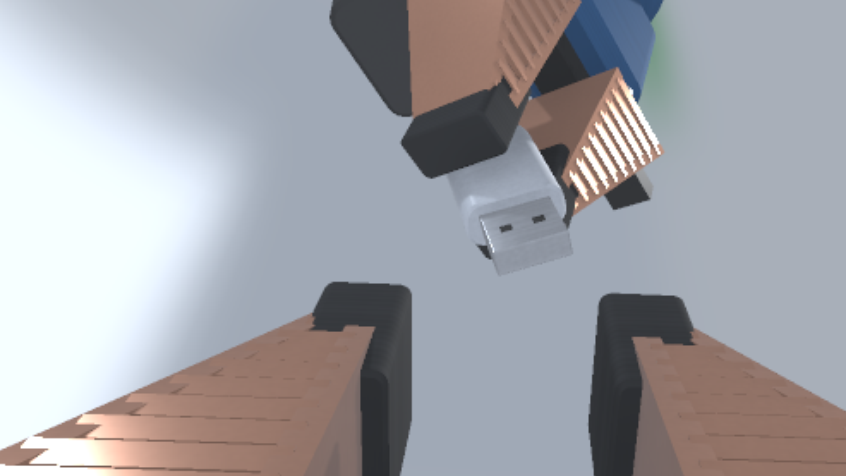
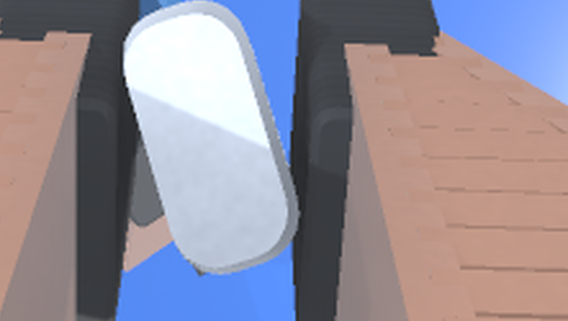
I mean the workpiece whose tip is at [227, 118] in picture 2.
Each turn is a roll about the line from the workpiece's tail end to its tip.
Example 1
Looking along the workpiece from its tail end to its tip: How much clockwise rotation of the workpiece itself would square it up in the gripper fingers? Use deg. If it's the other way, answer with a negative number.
19

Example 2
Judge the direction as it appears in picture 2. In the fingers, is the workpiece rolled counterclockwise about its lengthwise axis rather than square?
yes

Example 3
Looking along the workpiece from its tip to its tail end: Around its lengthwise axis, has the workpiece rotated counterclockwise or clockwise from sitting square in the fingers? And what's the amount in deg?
19° clockwise

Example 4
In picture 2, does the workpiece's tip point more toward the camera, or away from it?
away
